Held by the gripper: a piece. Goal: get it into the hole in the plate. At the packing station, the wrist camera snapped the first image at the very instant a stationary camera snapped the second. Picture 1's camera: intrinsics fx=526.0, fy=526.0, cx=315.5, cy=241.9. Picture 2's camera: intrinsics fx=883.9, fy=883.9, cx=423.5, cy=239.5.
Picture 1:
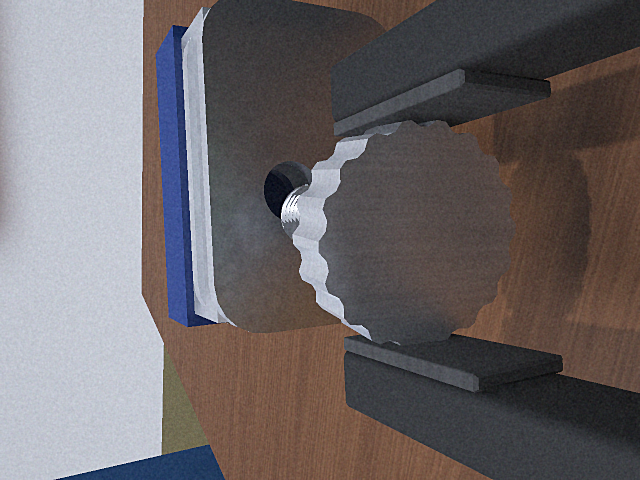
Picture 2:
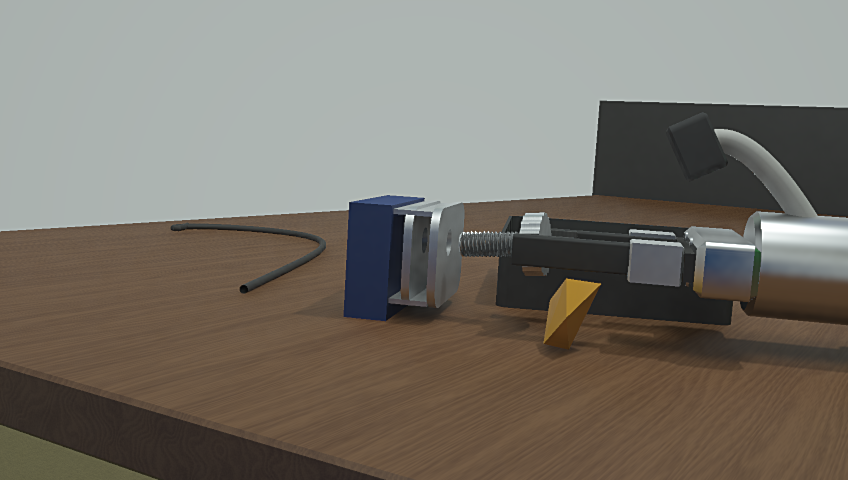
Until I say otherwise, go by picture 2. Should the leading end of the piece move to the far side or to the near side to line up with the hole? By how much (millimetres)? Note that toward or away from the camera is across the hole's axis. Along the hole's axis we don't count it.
7.0 mm to the far side

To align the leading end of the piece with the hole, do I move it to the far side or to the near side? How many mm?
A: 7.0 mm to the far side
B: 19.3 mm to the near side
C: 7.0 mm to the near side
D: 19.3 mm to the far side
A

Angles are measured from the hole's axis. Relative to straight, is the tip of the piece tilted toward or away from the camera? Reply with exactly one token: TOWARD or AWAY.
AWAY

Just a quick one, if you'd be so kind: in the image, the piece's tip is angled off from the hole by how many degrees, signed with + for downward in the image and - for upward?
+4°

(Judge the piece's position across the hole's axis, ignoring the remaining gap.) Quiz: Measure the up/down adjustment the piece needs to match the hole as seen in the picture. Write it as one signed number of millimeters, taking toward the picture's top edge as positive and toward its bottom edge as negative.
+0.7 mm
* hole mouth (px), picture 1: (292, 191)
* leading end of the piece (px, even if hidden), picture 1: (308, 215)
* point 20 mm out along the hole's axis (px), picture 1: (327, 183)
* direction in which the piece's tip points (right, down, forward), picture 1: [-0.38, -0.12, 0.92]
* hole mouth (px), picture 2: (449, 242)
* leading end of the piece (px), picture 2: (462, 244)
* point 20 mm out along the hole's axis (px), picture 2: (480, 244)
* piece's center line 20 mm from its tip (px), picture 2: (493, 244)
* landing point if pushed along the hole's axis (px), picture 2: (447, 243)
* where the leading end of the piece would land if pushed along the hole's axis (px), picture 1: (293, 217)
